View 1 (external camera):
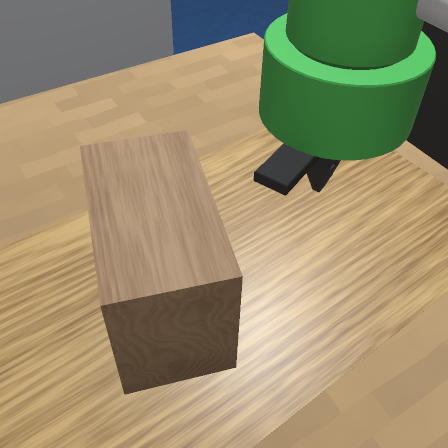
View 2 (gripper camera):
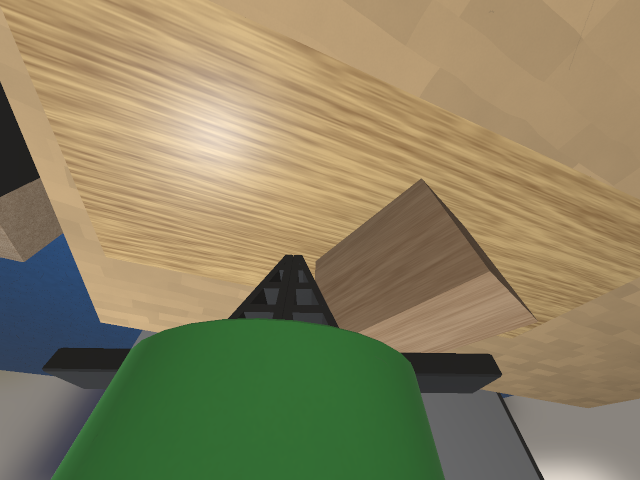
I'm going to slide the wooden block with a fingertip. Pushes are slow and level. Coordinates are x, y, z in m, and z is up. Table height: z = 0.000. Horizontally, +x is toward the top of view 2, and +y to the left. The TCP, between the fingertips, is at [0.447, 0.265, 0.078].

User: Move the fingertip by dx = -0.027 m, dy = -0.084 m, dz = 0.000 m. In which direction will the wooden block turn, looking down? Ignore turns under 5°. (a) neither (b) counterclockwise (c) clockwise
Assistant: c

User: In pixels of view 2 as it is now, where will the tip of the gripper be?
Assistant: [454, 293]

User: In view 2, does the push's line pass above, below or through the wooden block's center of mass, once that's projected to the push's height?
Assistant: Above it

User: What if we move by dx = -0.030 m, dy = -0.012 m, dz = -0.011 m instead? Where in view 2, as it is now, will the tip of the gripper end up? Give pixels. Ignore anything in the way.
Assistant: [320, 280]

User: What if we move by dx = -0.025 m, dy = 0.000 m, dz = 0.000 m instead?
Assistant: [297, 290]

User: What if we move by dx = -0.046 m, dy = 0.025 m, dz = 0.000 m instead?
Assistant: [257, 311]

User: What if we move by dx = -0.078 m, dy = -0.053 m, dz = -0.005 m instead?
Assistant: [378, 329]
